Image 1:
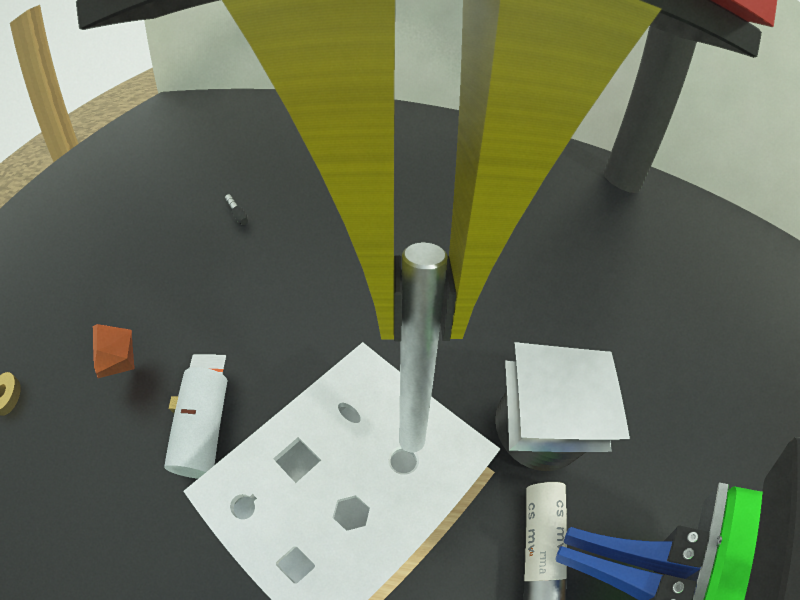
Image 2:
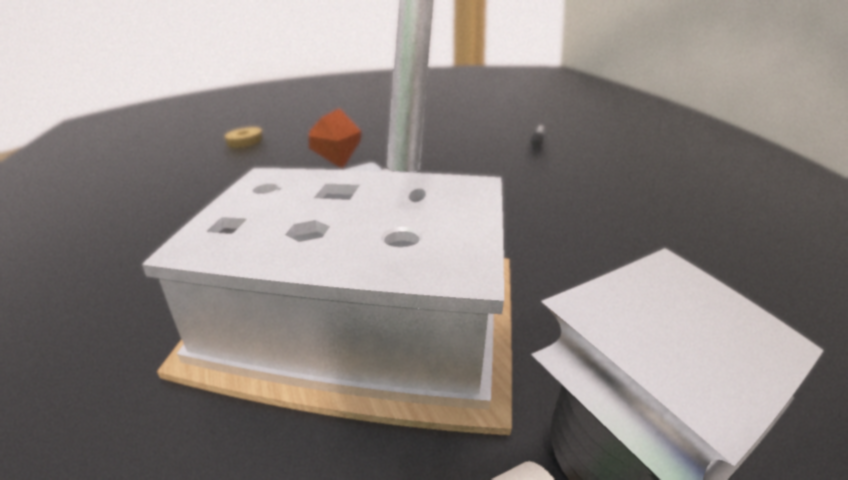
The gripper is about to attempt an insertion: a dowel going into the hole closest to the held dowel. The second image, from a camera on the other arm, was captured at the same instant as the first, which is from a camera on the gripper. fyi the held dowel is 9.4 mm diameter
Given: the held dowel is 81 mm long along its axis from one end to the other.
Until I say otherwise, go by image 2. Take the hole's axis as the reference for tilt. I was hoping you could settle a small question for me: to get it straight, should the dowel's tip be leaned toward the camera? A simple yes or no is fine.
No
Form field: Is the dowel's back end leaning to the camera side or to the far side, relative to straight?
The back end leans 6° to the far side.
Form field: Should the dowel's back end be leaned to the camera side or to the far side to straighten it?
The back end should be leaned 6° to the camera side.
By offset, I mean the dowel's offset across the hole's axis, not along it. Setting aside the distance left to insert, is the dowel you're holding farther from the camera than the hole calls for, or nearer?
Nearer
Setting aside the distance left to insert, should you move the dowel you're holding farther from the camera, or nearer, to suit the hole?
Farther
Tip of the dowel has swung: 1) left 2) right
1
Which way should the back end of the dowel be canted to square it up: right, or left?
It should be canted left.
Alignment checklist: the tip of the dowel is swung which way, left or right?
left
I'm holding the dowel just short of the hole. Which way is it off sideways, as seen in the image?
Right.
